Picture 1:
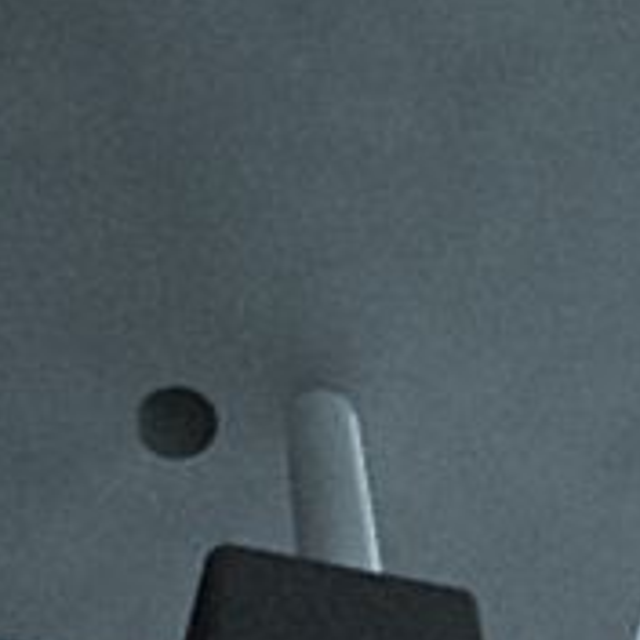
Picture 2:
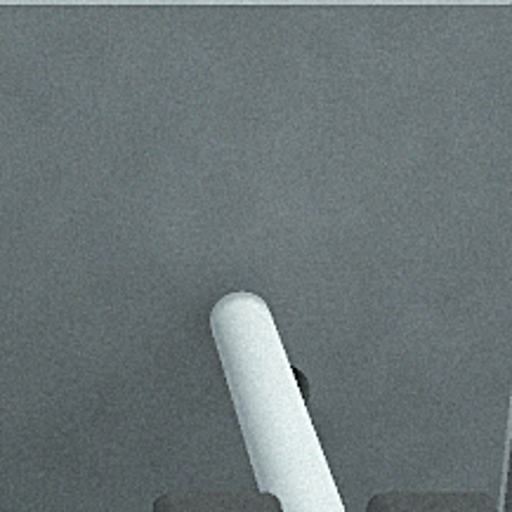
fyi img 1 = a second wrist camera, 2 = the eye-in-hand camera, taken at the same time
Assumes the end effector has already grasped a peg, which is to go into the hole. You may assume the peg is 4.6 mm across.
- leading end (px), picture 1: (319, 422)
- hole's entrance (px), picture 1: (176, 423)
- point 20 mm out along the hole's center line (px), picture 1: (163, 622)
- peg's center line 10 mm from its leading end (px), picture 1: (332, 525)
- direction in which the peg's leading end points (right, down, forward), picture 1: [-0.06, -0.35, 0.94]
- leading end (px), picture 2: (240, 319)
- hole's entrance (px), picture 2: (277, 392)
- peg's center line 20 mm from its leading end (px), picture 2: (292, 474)
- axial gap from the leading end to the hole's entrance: 2.6 mm
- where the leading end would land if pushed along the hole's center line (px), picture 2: (236, 300)
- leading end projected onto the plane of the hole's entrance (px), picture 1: (318, 400)
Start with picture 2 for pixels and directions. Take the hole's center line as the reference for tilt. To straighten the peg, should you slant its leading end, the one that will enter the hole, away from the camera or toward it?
toward
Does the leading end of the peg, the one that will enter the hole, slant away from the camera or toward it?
away
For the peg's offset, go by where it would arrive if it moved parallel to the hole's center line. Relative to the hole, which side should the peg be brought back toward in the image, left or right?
Right
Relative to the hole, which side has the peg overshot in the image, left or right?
Left
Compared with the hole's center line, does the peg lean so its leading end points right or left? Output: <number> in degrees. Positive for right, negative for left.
-4
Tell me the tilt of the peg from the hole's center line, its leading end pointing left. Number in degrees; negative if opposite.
4
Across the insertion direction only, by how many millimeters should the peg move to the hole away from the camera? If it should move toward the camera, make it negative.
+9.0 mm
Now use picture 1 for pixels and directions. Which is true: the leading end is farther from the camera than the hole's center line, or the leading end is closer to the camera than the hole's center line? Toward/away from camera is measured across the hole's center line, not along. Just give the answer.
closer
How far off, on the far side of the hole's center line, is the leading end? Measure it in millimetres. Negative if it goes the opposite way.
-1.6
